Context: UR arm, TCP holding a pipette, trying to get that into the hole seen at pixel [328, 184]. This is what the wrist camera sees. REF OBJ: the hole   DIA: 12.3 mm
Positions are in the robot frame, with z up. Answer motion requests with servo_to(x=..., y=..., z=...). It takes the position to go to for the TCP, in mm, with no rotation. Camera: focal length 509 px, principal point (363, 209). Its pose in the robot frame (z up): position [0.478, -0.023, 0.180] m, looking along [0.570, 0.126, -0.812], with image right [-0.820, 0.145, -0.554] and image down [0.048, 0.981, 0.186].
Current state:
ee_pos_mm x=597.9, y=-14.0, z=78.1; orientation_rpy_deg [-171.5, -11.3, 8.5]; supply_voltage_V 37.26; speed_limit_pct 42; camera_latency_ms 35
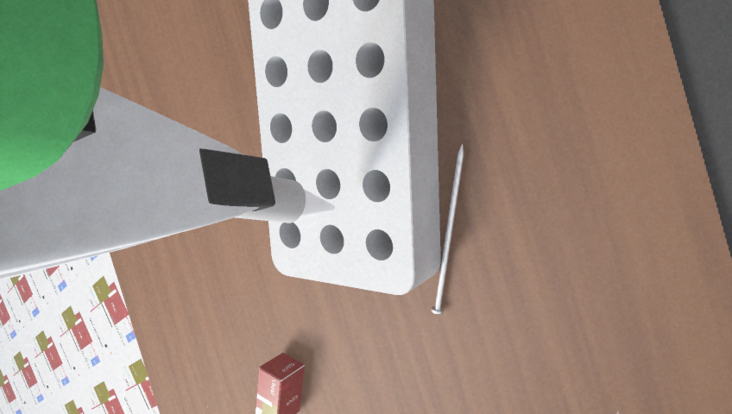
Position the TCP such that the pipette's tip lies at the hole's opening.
servo_to(x=606.7, y=-21.9, z=67.5)
